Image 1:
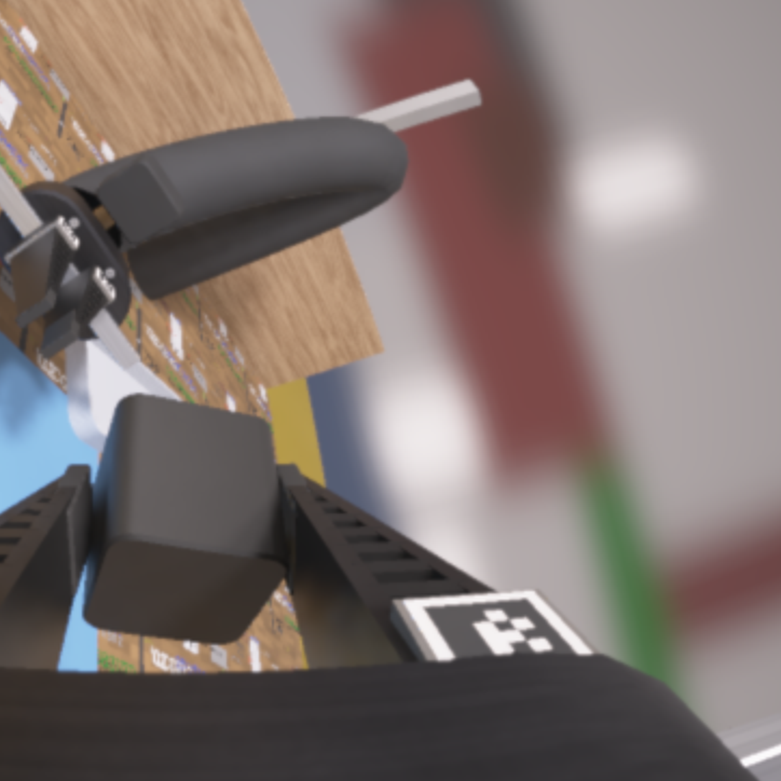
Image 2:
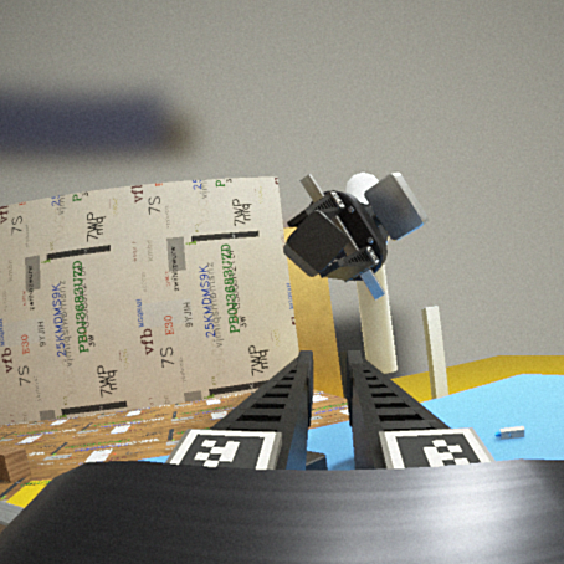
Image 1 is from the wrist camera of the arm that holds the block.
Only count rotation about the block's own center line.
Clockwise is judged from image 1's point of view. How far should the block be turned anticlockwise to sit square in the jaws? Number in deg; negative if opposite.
16
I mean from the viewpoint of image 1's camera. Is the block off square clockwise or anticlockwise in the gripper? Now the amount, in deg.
16° clockwise
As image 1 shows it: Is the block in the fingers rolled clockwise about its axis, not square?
yes
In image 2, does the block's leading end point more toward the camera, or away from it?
toward
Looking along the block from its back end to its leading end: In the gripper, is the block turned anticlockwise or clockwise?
clockwise
